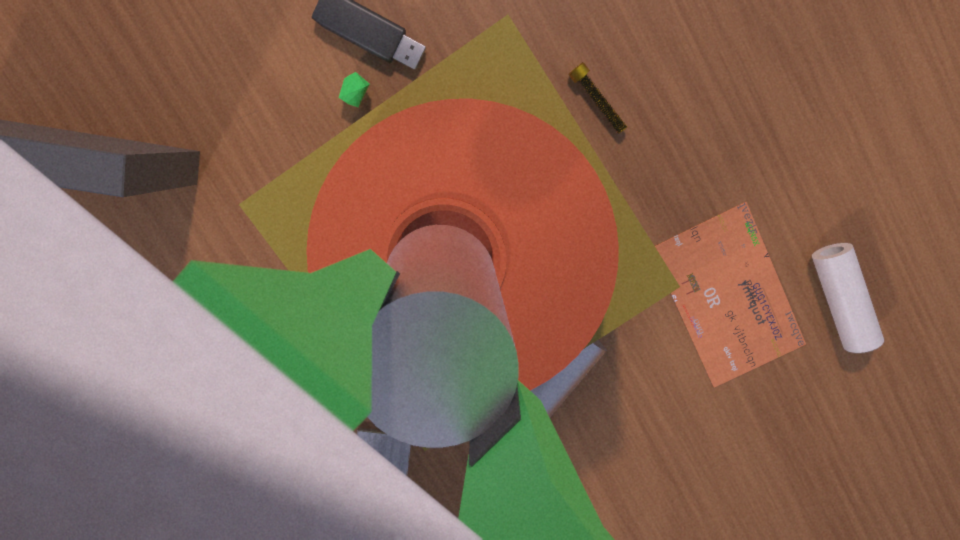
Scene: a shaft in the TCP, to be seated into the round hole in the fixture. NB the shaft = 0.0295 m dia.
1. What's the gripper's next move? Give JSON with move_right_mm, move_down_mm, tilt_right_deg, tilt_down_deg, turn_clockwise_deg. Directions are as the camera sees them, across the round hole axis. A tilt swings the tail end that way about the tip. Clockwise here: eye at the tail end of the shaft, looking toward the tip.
{"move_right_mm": 0.1, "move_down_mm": -0.1, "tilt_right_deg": -1, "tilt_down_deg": -3, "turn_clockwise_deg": 0}
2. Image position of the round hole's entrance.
(443, 261)
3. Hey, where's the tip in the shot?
(440, 278)
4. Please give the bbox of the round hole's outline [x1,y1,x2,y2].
[393, 211, 493, 309]
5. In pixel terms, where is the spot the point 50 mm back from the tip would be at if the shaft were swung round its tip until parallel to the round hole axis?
(429, 334)
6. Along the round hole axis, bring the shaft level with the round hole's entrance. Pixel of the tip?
(443, 261)
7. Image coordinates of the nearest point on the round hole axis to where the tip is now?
(440, 278)
